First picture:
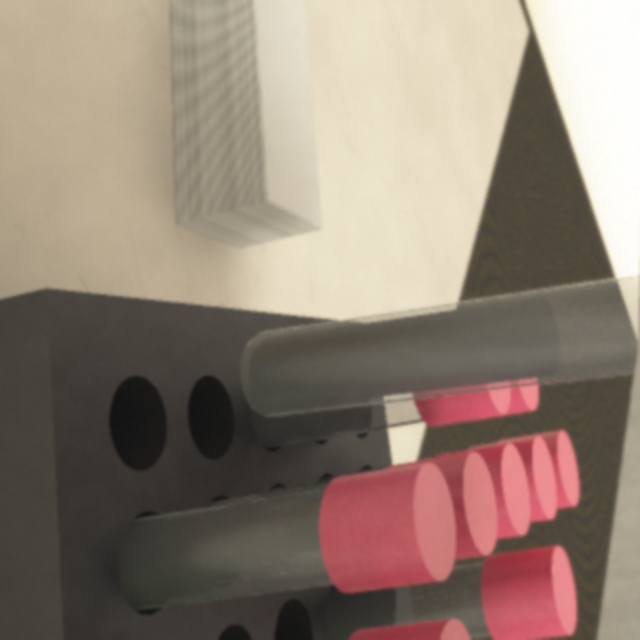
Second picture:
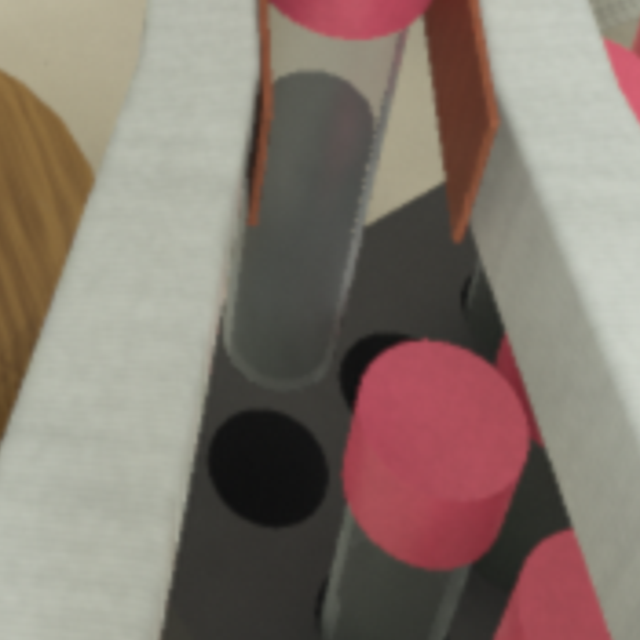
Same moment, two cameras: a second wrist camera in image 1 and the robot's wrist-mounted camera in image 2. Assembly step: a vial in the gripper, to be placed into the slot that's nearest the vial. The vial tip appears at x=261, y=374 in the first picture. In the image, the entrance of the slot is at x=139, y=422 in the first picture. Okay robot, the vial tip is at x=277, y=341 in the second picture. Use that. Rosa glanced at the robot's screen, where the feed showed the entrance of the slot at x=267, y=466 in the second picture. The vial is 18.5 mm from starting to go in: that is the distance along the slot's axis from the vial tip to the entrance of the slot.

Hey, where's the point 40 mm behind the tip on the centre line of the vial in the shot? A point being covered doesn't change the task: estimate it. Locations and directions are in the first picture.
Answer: x=537, y=337
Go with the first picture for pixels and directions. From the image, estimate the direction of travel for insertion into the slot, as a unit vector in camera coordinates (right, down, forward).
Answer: [-0.94, 0.23, 0.26]
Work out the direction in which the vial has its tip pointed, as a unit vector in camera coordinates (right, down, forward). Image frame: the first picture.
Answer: [-0.93, 0.19, 0.32]
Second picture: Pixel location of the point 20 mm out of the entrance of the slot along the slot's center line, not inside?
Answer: x=283, y=371
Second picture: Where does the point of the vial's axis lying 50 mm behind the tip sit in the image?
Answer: x=326, y=59
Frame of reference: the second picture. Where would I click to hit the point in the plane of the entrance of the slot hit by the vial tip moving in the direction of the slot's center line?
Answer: x=264, y=429
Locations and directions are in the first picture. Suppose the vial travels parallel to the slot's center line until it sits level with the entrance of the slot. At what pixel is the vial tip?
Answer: x=147, y=397
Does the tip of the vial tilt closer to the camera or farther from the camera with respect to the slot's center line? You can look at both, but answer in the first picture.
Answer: Farther
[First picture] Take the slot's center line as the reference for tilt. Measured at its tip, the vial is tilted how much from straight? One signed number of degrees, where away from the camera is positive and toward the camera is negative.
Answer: +3°
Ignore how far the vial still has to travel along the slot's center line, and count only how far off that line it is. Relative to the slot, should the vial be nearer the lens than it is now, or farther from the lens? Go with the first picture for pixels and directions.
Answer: Nearer
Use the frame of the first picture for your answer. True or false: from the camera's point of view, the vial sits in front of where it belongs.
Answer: False
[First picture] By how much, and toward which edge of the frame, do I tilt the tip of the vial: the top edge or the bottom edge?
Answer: 3° toward the bottom edge
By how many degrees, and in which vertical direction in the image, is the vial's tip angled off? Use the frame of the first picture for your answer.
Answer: 3° up
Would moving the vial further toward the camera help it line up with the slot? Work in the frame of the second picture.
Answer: Yes
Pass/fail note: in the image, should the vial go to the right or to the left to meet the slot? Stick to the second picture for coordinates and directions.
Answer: To the right
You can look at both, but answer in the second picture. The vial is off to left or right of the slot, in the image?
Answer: Left
